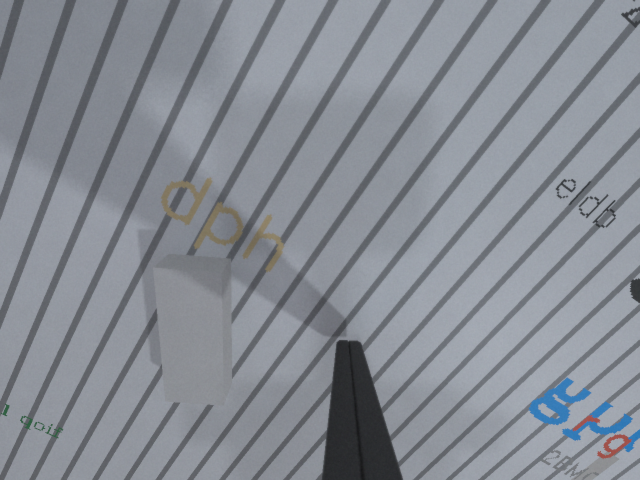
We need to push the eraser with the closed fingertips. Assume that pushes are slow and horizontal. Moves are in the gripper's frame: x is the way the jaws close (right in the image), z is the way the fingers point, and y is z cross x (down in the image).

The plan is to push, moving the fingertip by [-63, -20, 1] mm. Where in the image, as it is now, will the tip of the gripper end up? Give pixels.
[162, 291]

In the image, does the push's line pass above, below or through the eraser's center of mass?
Above it

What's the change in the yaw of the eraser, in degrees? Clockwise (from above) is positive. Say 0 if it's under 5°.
-45

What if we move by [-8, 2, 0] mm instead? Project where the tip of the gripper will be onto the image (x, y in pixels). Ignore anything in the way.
[326, 350]
